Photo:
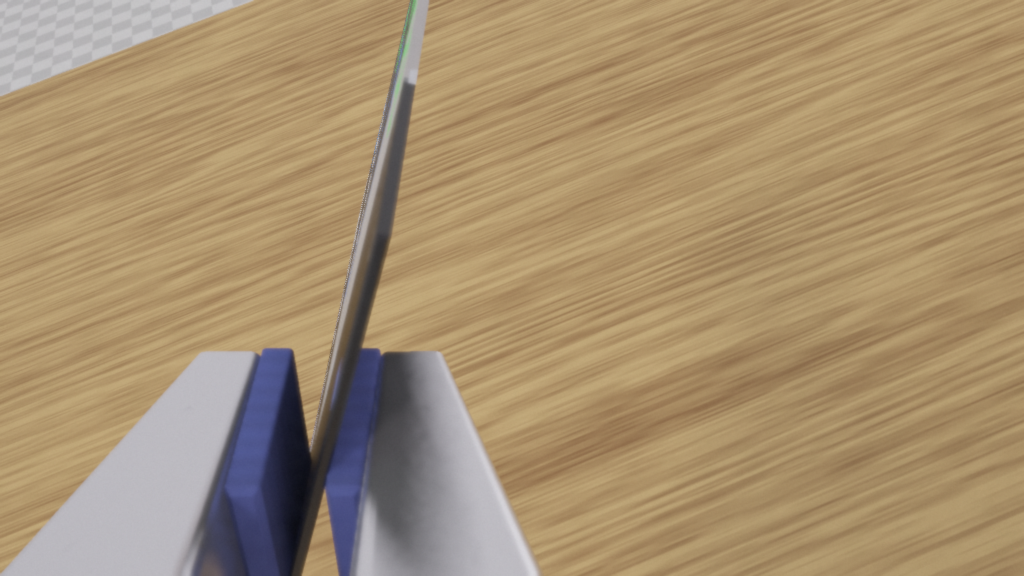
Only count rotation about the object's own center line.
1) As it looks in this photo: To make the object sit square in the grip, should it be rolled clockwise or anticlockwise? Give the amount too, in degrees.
Anticlockwise, 16°
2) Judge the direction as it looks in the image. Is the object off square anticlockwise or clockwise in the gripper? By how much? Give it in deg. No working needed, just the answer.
Clockwise, 16°
